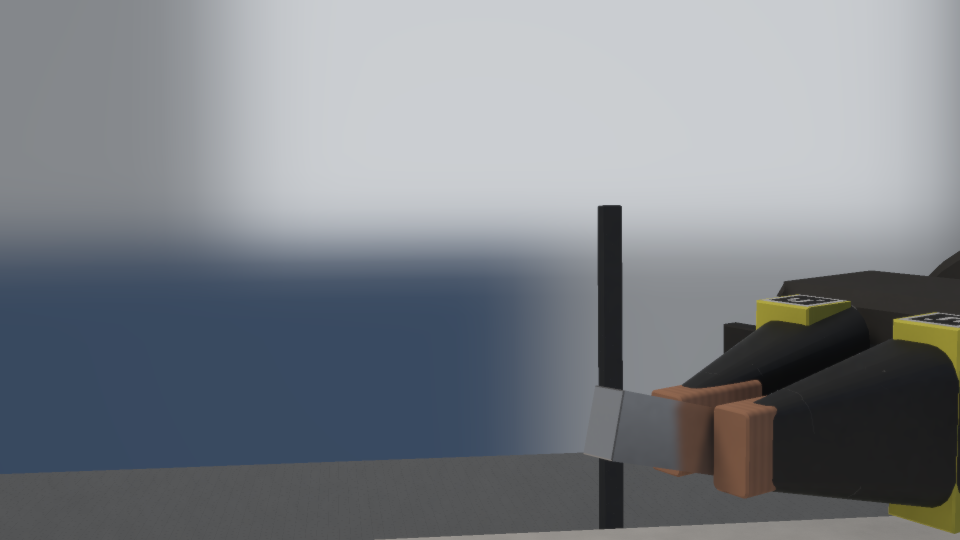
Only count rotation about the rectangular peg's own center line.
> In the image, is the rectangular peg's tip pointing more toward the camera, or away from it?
toward
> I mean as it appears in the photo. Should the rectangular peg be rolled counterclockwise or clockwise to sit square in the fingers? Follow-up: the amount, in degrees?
3° clockwise
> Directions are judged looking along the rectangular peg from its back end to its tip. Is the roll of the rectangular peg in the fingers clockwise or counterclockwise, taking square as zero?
clockwise
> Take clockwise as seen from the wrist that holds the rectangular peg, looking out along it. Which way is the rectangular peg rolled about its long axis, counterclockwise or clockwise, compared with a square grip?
clockwise
